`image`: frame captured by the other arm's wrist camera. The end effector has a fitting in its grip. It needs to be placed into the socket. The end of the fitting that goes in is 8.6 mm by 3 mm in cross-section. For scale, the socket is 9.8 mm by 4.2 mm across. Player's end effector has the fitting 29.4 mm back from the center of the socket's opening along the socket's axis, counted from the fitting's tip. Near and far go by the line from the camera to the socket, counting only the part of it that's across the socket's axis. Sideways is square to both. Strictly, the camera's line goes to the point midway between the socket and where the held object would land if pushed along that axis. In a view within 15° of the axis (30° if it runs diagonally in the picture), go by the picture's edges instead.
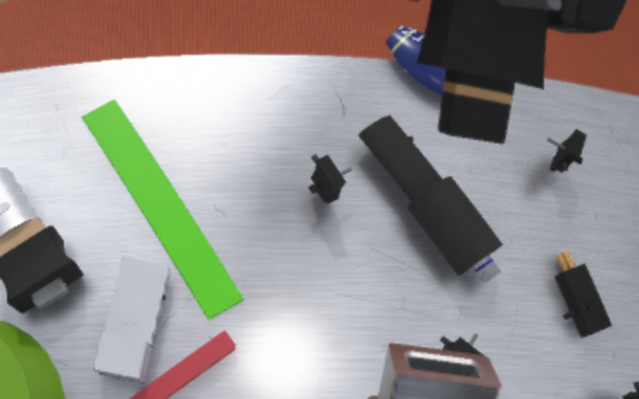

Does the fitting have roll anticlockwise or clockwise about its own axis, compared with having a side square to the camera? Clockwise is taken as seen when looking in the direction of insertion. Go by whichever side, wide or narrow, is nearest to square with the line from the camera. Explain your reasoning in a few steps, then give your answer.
Across its leading end, its midline runs from [443, 133] to [497, 142]
Square to the camera, that would run from [439, 131] to [502, 145]
So it's rolled about 33° anticlockwise
So: anticlockwise

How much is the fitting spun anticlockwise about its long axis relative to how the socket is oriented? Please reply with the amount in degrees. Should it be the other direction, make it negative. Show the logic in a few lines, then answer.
Across its leading end, its midline runs from [443, 133] to [497, 142]
Matched to the socket, that would run from [440, 132] to [501, 144]
So it's rolled about 18° anticlockwise
So: +18

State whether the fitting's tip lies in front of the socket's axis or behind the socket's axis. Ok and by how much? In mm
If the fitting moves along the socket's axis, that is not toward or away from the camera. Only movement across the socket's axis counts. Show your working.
Leading end at [471, 137], socket at [444, 364]
Gap along the axis ≈ 29.4 mm
Pushed straight in, it lands at [431, 340]
Its miss has a component of 20.1 px away from the viewer
Scale that way ≈ 3.0 px/mm
Offset = 20.1 / 3.0 = 6.7 mm
So: behind, 6.7 mm

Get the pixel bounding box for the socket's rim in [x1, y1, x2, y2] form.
[407, 352, 481, 376]

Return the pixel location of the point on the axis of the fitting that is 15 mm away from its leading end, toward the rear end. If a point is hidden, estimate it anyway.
[488, 25]

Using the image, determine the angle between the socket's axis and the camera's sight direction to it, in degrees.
64°
